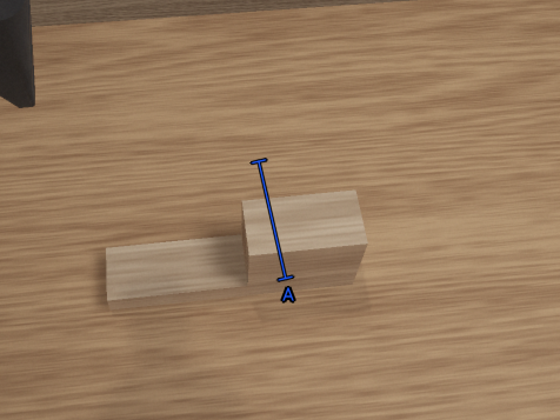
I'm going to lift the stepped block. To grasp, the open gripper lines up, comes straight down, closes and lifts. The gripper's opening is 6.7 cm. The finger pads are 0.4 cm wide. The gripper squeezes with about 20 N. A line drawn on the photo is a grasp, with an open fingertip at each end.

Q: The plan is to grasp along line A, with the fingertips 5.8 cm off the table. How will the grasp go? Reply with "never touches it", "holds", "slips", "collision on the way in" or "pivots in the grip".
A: never touches it
